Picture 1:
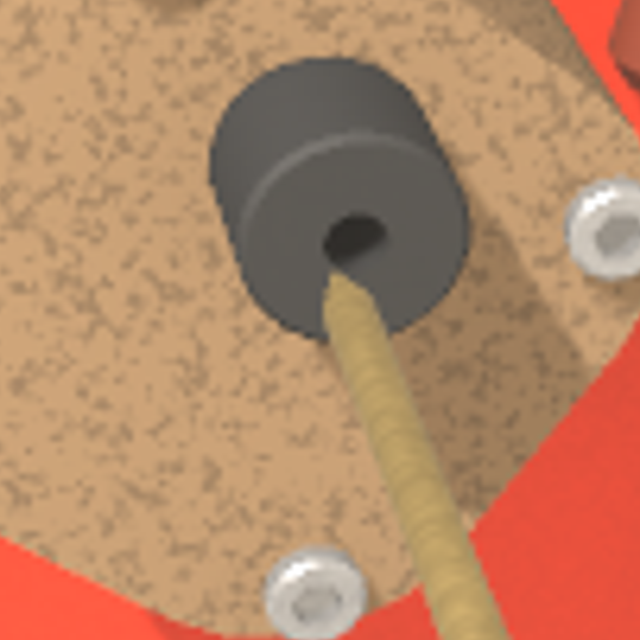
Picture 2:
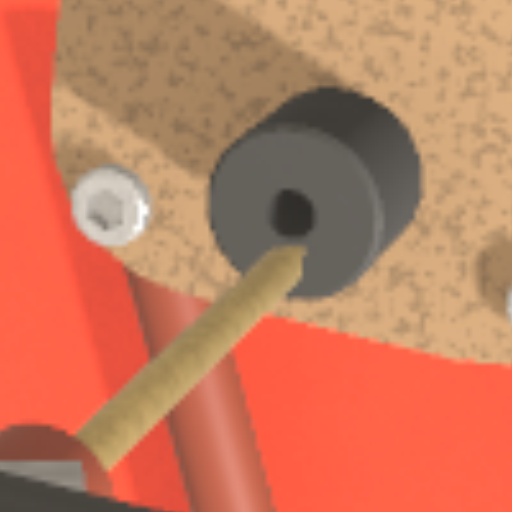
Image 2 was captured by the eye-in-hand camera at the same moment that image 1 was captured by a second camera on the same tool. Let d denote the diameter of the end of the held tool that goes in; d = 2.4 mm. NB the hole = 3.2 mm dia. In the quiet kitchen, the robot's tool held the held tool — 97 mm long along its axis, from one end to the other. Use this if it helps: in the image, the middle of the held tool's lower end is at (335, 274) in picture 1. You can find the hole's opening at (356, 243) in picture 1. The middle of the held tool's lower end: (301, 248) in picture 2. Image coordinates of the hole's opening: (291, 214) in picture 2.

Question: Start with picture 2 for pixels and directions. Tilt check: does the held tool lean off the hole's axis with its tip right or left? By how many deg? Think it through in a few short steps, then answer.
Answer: Tip at (301, 248)
30 mm back along its center line: (109, 435)
If it were straight, that would be at (109, 435)
The difference has a component of 0.0 px right
At about 19.52 px/mm, that's 0.0 / 19.52 = 0.0 mm
Its tail end leans asin(0.0 / 30) = 0° that way
Final answer: 0°
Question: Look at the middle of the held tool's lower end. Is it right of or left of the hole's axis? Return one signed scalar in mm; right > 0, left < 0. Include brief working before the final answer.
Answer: Tip at (301, 248), hole at (291, 214)
Gap along the axis ≈ 5.8 mm
Pushed straight in, it lands at (329, 220)
Its miss has a component of 39.1 px right
Scale that way ≈ 15.54 px/mm
Offset = 39.1 / 15.54 = 2.5 mm
Final answer: 2.5
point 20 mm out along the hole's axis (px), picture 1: (441, 449)
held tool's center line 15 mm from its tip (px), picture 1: (396, 435)
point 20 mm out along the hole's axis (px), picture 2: (177, 318)
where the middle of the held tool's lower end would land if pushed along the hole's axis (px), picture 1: (314, 220)
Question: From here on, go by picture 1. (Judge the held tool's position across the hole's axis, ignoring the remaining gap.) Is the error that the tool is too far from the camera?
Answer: No
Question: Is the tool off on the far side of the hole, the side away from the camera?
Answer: No
